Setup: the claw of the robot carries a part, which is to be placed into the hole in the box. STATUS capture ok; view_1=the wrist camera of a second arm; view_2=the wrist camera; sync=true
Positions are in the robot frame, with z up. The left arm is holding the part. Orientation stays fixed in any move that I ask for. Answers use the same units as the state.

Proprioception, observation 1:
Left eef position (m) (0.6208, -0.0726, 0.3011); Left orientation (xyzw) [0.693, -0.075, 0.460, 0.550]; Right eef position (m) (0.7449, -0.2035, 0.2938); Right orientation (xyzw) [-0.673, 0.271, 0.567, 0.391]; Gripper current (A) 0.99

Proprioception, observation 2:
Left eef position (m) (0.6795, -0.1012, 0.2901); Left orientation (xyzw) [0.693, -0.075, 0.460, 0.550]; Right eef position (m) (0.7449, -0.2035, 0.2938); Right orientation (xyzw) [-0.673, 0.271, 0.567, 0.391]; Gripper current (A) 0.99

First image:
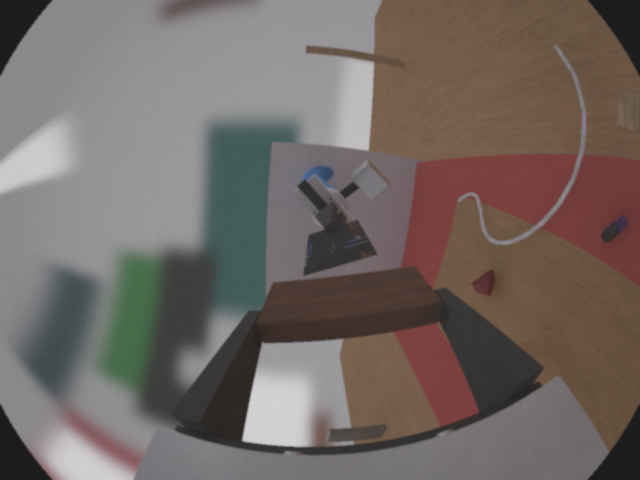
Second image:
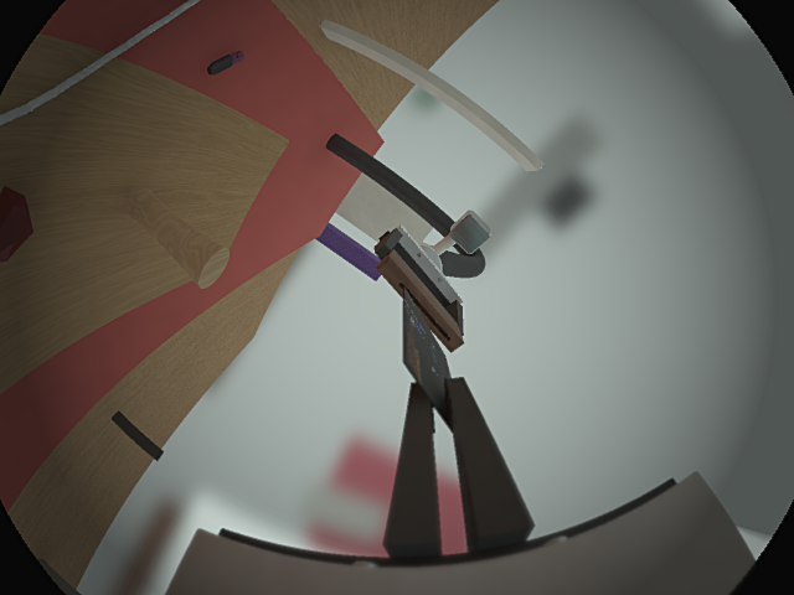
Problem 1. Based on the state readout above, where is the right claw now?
(0.7449, -0.2035, 0.2938)
